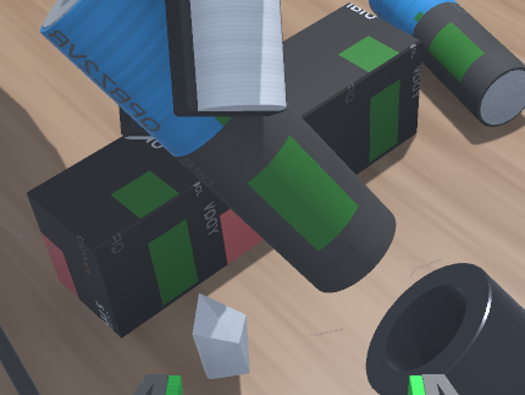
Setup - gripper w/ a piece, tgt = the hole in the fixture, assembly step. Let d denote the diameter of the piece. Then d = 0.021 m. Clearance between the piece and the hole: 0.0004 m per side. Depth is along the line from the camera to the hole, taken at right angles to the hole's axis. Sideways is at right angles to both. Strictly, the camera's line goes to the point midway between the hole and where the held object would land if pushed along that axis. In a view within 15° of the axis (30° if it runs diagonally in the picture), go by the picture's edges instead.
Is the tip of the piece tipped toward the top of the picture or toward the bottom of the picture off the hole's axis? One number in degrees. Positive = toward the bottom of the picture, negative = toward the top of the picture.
3

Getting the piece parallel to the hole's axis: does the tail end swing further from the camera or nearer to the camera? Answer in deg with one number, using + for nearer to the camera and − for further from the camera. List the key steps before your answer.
If it were straight, the piece would be seen about 64° from end-on
It's seen about 61° from end-on
Its tail end leans 64 - 61 = 3° nearer to the camera, so its tip points further from the camera
So: -3

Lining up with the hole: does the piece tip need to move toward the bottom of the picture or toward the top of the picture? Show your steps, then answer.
Tip at [354, 251], hole at [424, 327]
Gap along the axis ≈ 23.5 mm
Pushed straight in, it lands at [430, 318]
Its miss has a component of 10.7 px toward the top of the picture
Scale that way ≈ 4.81 px/mm
Offset = 10.7 / 4.81 = 2.2 mm
So: Down

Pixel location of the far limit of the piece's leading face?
[336, 235]

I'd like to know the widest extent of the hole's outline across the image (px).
104

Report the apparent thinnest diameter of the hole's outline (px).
55

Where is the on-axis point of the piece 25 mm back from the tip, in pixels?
[270, 168]

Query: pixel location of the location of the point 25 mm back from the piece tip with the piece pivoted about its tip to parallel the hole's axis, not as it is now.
[263, 171]
